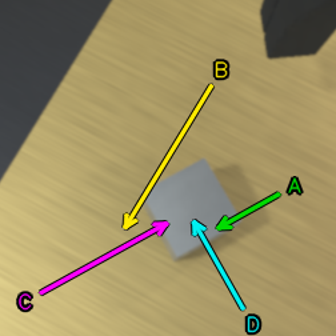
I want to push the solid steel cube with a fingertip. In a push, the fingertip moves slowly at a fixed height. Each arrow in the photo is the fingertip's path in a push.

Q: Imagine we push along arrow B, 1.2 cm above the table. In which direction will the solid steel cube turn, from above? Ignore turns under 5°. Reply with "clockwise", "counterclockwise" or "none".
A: counterclockwise
